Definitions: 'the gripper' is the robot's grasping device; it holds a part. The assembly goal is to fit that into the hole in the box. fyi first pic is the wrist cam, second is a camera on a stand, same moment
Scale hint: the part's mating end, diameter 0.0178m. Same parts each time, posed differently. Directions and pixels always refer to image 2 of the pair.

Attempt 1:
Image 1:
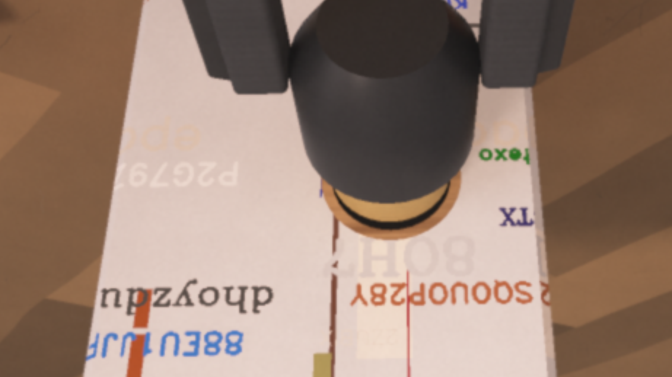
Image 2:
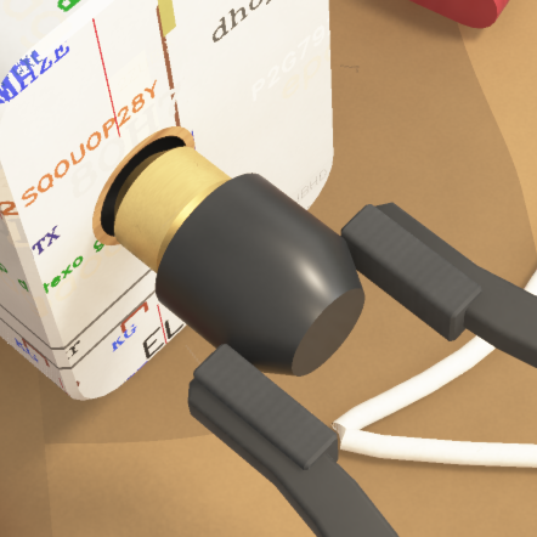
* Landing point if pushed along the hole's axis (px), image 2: [144, 186]

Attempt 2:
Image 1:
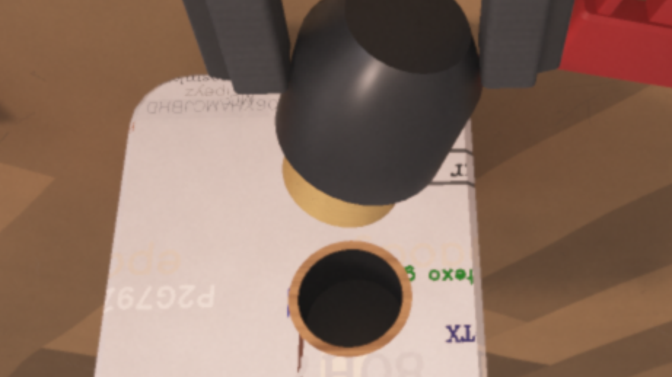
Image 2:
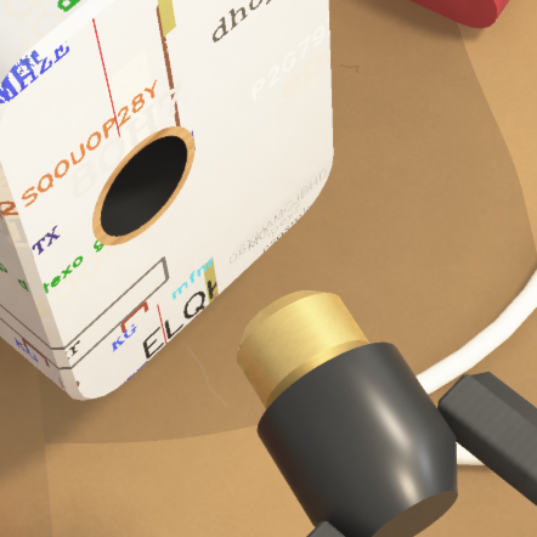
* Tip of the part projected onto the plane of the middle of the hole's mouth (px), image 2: [150, 213]

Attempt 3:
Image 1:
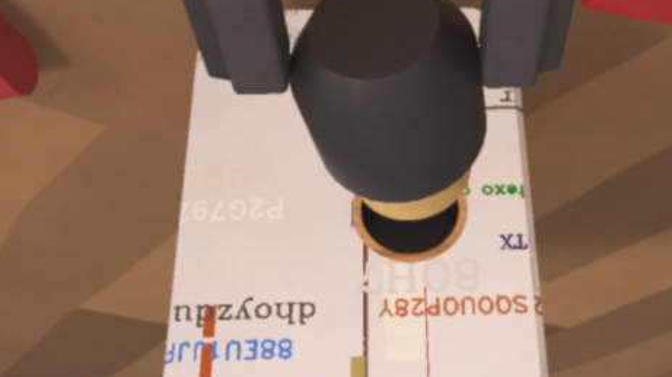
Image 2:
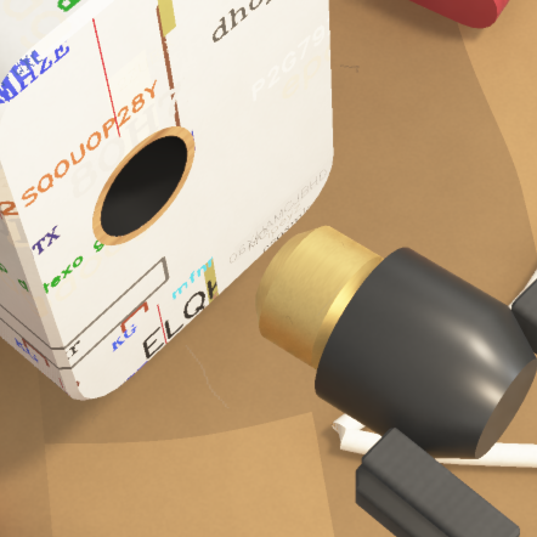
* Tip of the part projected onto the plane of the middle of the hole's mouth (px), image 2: [133, 156]

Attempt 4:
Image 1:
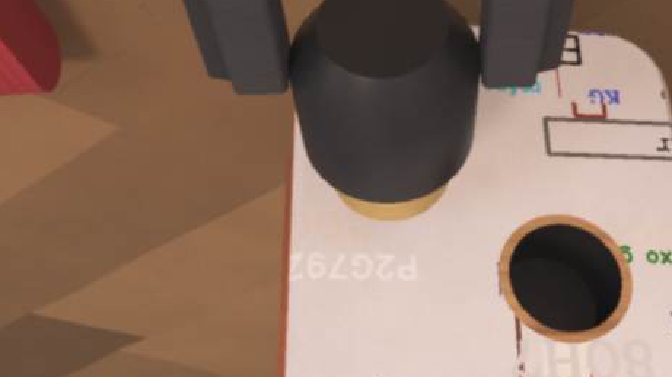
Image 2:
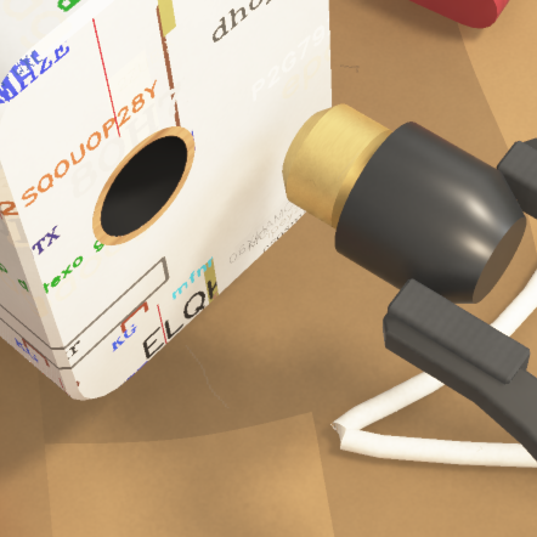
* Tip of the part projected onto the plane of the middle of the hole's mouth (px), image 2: [275, 123]

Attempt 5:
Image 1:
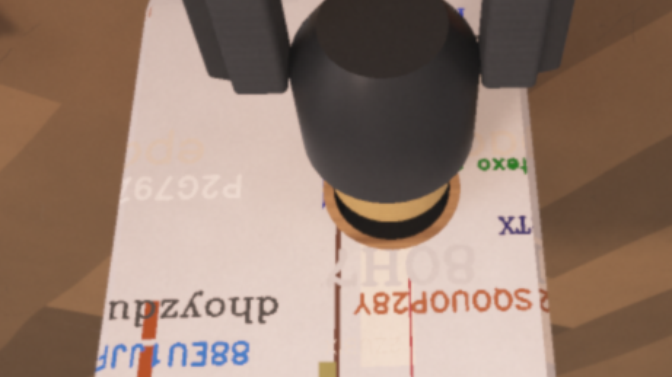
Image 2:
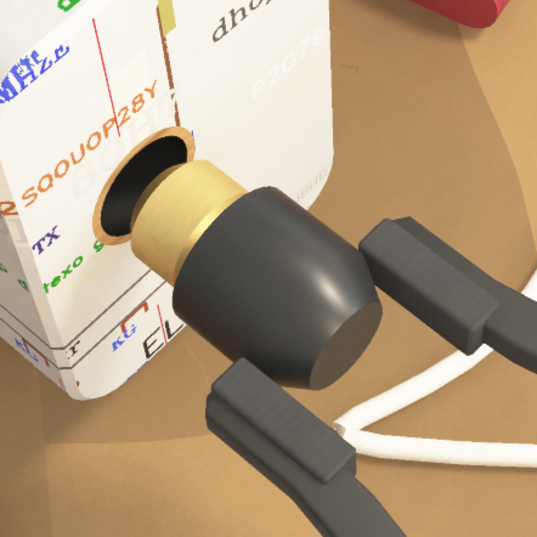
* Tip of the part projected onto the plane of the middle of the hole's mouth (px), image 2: [144, 186]
